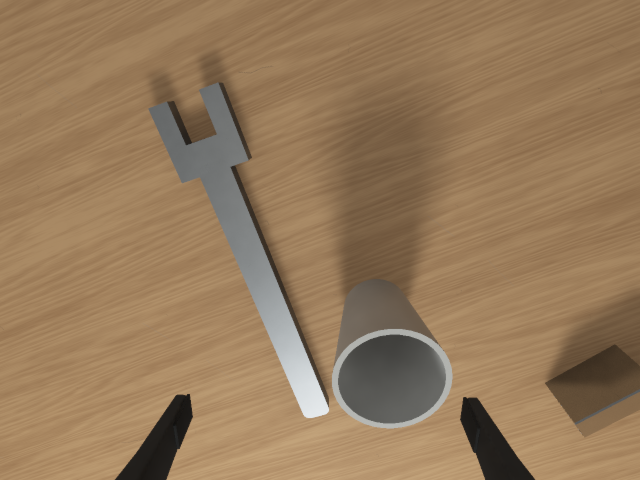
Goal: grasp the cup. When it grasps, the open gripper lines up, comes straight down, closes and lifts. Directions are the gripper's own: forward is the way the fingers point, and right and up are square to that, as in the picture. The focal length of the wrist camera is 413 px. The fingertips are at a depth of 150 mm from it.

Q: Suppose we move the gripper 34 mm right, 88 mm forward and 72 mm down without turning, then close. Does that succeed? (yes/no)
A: no
